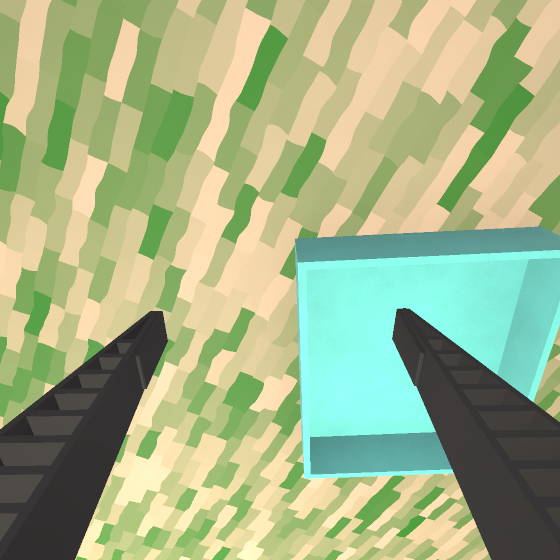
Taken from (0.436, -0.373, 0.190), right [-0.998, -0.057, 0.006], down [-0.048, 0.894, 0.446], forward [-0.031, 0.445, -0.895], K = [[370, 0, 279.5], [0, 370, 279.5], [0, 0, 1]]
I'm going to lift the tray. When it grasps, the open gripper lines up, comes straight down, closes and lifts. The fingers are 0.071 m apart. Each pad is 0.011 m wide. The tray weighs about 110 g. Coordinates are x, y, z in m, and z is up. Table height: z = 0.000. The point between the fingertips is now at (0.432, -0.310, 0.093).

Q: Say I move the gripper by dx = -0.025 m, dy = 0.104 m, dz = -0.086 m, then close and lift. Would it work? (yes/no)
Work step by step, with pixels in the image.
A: Open fingertips: (254, 389) and (364, 387)
Their height above the table: 0.007 m
Way in: clear.
The fingers overlap it by 0.025 m from their tips.
Width at the pads: 0.004 m
Once gripped, the pads press on it head-on.
Weight: about 110 g
Center of mass: (408, 358), 0.068 m horizontally from the middle of where it's gripped
The pads can hold that.
Answer: yes

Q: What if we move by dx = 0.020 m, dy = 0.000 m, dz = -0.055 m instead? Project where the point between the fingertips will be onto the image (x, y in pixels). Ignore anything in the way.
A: (234, 254)

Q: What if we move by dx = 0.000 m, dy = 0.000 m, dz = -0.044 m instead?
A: (279, 266)

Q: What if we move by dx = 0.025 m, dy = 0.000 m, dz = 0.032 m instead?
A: (171, 397)

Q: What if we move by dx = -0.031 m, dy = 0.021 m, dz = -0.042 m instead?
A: (348, 315)

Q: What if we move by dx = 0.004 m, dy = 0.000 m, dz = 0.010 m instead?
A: (265, 344)

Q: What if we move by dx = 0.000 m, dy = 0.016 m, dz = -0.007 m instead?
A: (277, 352)

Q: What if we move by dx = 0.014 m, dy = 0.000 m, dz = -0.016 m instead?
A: (239, 297)
